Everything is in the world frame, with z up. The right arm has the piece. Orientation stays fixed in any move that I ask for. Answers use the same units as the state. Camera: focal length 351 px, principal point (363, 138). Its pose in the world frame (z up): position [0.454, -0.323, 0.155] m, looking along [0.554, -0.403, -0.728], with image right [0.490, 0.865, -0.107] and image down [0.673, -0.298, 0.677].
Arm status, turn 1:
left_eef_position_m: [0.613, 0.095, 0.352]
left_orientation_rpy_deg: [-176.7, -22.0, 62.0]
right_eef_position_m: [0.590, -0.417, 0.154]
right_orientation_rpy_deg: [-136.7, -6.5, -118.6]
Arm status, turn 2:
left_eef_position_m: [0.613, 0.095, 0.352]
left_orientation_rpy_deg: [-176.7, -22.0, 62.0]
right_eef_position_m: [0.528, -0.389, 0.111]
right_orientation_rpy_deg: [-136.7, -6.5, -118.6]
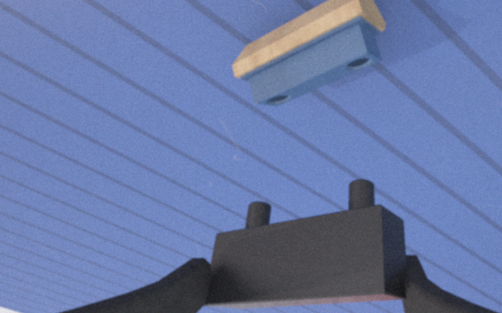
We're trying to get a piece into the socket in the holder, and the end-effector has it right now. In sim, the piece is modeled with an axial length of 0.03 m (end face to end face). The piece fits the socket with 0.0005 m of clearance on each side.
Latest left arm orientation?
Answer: [-176.7, -22.0, 62.0]
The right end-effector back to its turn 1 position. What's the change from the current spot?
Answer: [0.062, -0.028, 0.043]
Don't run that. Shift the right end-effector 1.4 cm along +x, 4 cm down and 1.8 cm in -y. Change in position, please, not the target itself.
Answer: [0.014, -0.018, -0.040]
